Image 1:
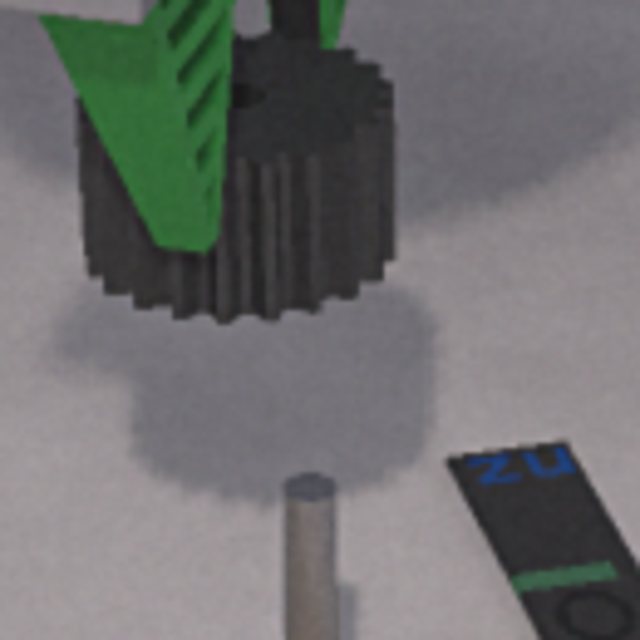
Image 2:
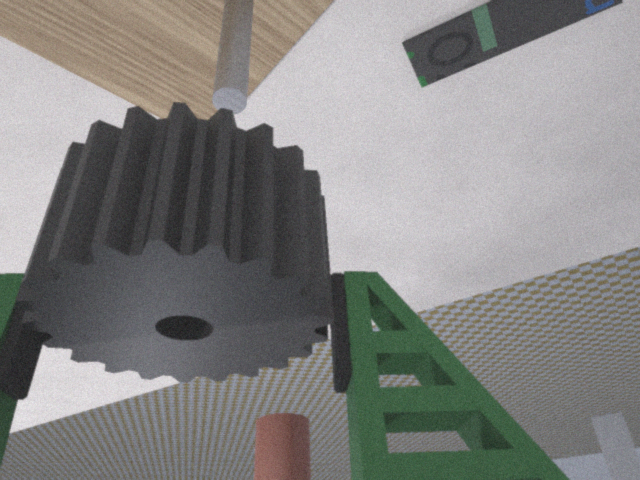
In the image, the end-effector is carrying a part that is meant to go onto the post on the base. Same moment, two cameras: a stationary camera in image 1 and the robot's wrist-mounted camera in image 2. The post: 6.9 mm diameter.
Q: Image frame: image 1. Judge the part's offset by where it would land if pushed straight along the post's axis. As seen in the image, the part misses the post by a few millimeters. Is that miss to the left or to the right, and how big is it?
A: To the left, 7.9 mm
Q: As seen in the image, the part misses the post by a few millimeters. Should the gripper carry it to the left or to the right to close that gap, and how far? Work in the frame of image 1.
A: To the right, 7.9 mm
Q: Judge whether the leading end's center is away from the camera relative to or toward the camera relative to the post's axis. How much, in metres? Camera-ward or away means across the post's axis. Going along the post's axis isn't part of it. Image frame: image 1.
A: Away, 0.0007 m
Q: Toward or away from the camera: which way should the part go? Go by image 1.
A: Toward the camera
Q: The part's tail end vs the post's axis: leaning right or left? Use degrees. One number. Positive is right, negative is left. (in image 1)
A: -1
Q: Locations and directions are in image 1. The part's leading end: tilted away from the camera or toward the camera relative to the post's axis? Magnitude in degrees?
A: Toward, 1°
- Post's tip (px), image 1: x=309, y=487
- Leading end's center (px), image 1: x=240, y=250
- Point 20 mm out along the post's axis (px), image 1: x=307, y=345
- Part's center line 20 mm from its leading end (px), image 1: x=235, y=99
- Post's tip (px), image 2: x=229, y=101
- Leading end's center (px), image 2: x=198, y=204
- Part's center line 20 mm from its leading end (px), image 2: x=185, y=325
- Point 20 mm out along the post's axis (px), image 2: x=222, y=175
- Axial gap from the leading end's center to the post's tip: 0.0328 m
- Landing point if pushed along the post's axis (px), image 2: x=216, y=68
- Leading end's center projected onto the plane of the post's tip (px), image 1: x=245, y=485
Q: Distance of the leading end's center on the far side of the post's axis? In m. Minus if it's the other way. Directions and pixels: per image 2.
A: -0.0073
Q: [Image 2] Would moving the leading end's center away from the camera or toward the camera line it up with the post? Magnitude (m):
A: Away, 0.0073 m
